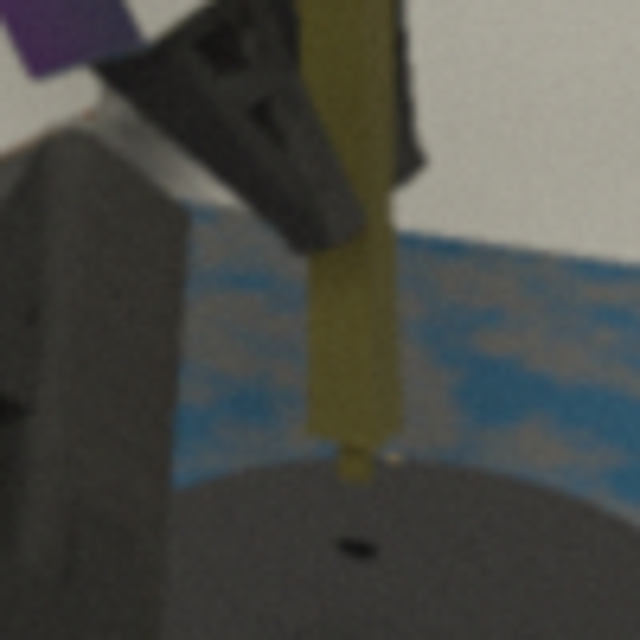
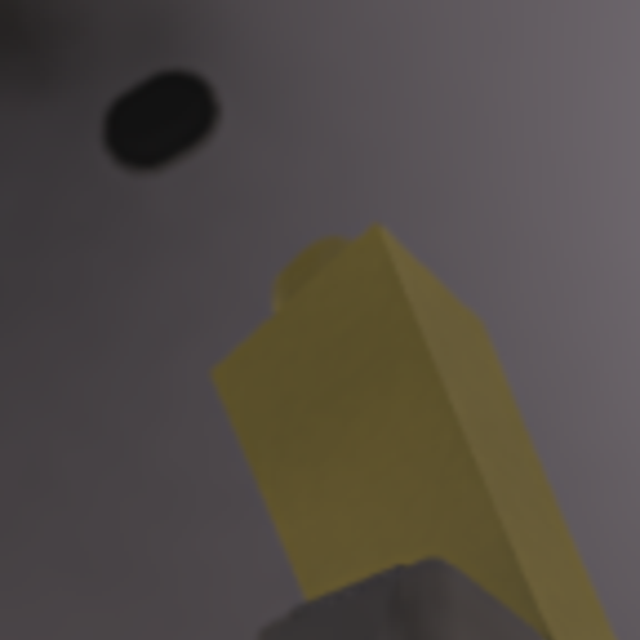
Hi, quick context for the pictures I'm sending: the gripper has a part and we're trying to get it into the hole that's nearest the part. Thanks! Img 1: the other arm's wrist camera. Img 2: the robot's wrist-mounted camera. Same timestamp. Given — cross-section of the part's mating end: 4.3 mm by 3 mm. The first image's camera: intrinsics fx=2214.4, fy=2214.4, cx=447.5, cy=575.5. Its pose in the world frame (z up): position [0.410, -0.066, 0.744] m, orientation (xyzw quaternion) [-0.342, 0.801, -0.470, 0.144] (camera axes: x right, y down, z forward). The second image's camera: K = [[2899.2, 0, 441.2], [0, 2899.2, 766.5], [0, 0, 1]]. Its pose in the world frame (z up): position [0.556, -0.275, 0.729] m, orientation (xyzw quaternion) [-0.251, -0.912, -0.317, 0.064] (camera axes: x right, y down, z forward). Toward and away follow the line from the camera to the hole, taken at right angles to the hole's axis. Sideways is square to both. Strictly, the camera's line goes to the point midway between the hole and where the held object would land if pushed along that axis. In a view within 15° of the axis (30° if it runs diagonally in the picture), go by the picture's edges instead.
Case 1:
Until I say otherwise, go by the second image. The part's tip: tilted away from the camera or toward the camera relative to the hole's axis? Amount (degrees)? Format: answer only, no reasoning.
toward, 3°
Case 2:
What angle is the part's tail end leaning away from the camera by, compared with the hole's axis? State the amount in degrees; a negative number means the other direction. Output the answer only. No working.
+3
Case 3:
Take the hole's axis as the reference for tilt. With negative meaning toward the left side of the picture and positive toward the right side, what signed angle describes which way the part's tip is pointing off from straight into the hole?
+4°
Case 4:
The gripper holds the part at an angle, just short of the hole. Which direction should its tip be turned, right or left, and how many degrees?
Left, 4 degrees
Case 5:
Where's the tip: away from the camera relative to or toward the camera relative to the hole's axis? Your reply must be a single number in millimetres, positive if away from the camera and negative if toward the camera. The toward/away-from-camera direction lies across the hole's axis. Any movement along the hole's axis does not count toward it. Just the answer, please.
+3.8
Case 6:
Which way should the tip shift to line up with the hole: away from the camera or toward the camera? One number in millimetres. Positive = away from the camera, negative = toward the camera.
-3.8
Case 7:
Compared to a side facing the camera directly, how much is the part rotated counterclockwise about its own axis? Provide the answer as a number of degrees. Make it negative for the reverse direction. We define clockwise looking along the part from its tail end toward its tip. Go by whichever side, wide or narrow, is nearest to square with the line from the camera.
+22
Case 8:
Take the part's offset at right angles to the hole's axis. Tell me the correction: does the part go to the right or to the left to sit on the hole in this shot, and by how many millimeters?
To the left, 2.5 millimeters
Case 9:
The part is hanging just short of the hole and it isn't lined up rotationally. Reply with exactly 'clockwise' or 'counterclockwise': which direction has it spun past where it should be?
counterclockwise
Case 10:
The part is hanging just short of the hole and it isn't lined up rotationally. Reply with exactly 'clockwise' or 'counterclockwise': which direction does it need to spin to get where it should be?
clockwise
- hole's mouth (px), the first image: (357, 547)
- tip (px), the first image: (355, 476)
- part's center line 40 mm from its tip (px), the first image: (349, 122)
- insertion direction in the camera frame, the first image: [-0.09, 0.85, 0.52]
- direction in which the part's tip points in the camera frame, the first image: [0.00, 0.86, 0.51]
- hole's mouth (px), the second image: (161, 122)
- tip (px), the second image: (318, 278)
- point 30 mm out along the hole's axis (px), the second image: (337, 451)
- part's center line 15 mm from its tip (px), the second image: (404, 484)
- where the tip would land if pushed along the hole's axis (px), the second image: (252, 165)
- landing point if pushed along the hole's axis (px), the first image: (348, 567)
